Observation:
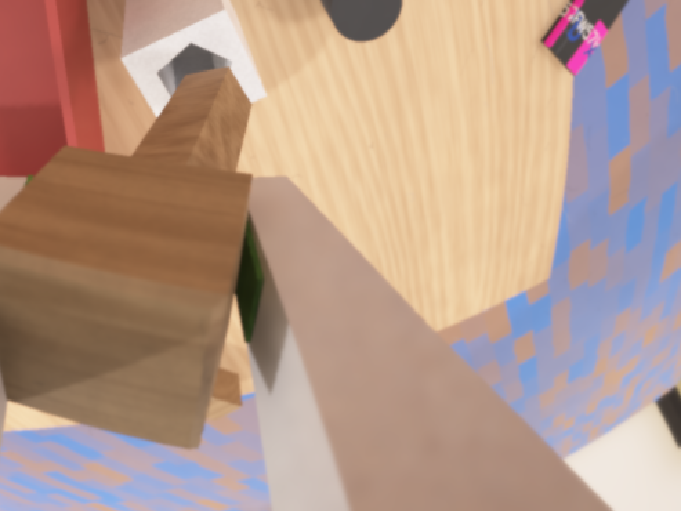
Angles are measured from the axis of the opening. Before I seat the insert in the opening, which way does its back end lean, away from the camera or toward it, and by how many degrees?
Toward the camera, by 15 degrees.
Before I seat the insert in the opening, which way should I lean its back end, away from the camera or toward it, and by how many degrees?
Away from the camera, by 15 degrees.
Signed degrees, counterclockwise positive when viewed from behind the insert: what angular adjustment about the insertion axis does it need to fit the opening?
+28
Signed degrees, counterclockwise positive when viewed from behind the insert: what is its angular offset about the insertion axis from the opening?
-28
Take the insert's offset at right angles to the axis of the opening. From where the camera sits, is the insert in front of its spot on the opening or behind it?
in front
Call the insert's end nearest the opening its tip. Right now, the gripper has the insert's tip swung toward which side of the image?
Right
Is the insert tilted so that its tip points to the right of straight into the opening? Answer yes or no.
yes
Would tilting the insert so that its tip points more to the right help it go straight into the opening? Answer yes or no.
no
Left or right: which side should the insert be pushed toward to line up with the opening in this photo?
left
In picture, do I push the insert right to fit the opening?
No
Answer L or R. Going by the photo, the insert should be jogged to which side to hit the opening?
L
